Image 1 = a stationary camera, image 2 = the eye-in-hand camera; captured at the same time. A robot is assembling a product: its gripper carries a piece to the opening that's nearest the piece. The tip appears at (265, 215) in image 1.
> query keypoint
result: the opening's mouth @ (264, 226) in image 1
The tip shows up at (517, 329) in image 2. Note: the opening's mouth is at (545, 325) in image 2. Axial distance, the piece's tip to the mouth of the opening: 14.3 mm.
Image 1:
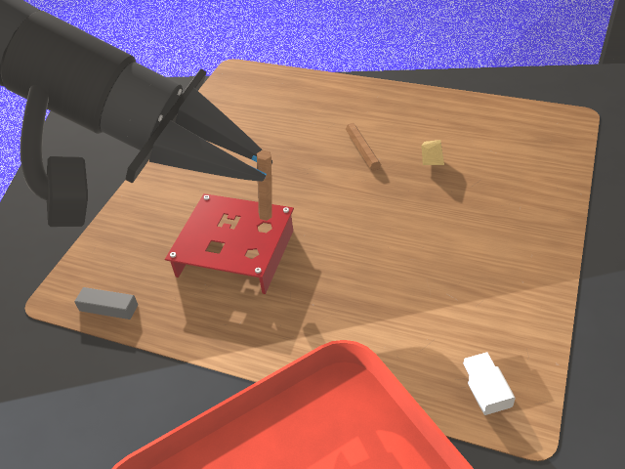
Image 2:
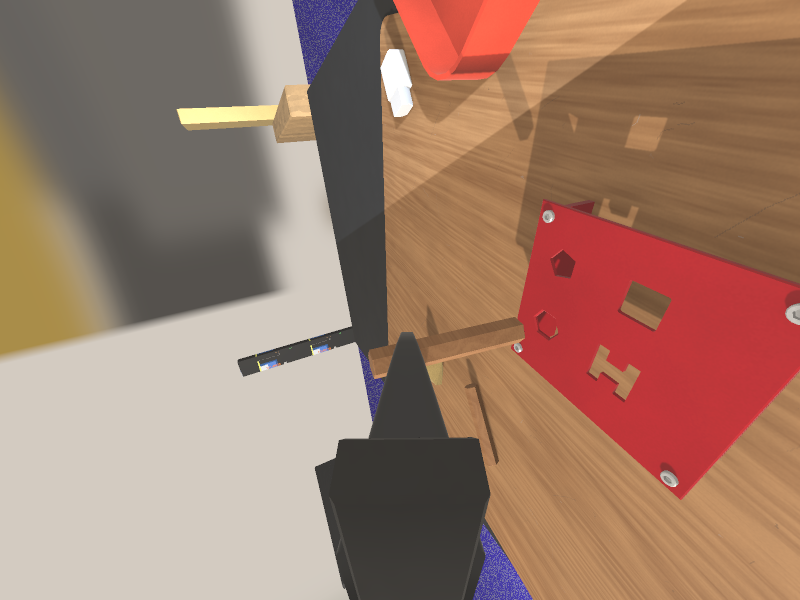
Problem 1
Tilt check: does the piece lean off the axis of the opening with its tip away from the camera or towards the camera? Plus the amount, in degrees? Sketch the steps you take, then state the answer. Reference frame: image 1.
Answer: If it were straight, the piece would be seen about 46° from end-on
It's seen about 43° from end-on
Its rear end leans 46 - 43 = 3° towards the camera, so its tip points away from the camera
=> Away, 3 degrees

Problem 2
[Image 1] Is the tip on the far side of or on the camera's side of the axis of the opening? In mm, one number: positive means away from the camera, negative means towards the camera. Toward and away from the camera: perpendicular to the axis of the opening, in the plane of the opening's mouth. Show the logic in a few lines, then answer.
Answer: Image 1: tip at (265, 215), opening at (264, 226)
Image 2: tip at (517, 329), opening at (545, 325)
Let g be the gap along the axis, d the offset away from image 1's camera, and s the offset to the right in image 1
s ≈ 2.2 mm
In image 1 it looks 9.1 mm out along the axis: 0.71 g + 0.7 d = 9.1
In image 2 it looks -2.4 mm across the axis (down is positive): 0.92 d - 0.39 s = -2.4
Solving: g = 14.5 mm, d = -1.7 mm
=> -1.7

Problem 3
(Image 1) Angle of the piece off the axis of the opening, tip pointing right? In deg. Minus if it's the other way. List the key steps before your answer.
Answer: Tip at (265, 215)
50 mm back along its center line: (264, 172)
If it were straight, that would be at (257, 170)
The difference has a component of 6.5 px right
At about 1.28 px/mm, that's 6.5 / 1.28 = 5.1 mm
Its rear end leans asin(5.1 / 50) = 6° that way, so its tip points left
=> -6
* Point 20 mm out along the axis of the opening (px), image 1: (261, 210)
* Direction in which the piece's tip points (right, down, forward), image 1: [-0.04, 0.66, 0.75]
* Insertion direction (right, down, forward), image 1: [0.07, 0.69, 0.72]
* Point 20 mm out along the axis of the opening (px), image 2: (511, 337)
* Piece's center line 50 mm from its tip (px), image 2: (413, 354)
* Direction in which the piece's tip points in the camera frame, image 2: [0.95, -0.18, 0.26]
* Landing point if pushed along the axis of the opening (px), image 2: (541, 321)
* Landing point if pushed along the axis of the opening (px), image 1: (267, 227)

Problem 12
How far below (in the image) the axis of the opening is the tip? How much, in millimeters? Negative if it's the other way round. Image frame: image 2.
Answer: -2.4
